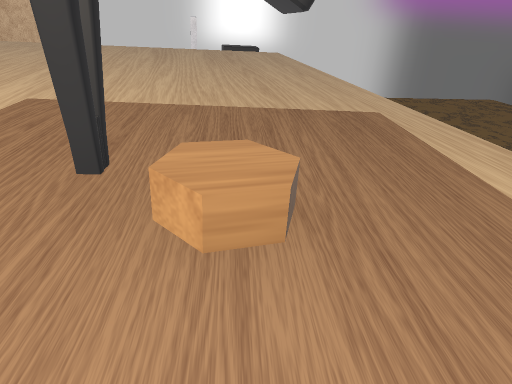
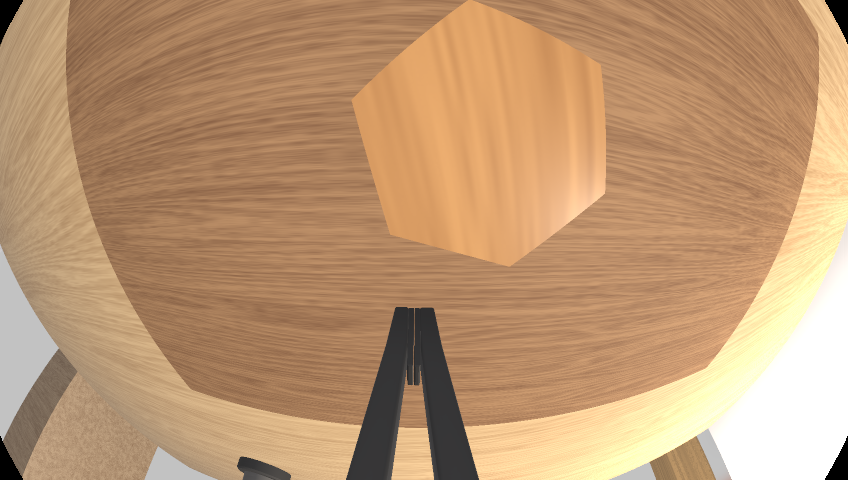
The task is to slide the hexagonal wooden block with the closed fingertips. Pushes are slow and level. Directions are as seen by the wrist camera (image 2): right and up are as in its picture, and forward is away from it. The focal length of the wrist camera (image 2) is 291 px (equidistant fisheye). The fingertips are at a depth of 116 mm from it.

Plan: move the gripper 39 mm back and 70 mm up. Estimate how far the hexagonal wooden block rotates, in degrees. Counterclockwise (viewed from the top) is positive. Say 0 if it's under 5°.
-36

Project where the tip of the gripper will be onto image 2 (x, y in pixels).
[411, 108]

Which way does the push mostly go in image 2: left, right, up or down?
up

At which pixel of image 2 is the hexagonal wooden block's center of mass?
[485, 136]
